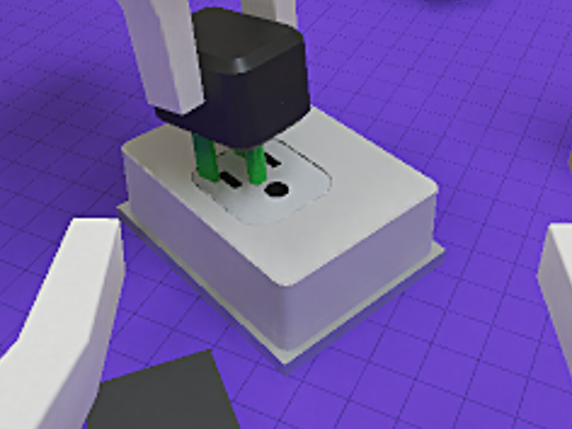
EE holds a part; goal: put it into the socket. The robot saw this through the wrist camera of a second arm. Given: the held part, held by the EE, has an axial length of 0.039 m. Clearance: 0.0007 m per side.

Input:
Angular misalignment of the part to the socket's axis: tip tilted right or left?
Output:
Right

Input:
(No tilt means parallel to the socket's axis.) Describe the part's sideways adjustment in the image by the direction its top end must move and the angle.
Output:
Right, 4°

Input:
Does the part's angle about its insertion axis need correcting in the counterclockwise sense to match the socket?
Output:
No.

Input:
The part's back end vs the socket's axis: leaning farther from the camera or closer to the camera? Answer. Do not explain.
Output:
Farther

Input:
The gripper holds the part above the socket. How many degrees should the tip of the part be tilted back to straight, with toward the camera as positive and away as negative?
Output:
-7°
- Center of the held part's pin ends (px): [241, 173]
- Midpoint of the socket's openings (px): [261, 178]
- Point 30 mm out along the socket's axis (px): [258, 78]
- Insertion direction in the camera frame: [0.01, 0.85, 0.53]
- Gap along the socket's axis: 1 mm
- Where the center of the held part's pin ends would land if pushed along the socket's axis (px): [241, 178]
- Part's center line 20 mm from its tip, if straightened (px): [238, 108]
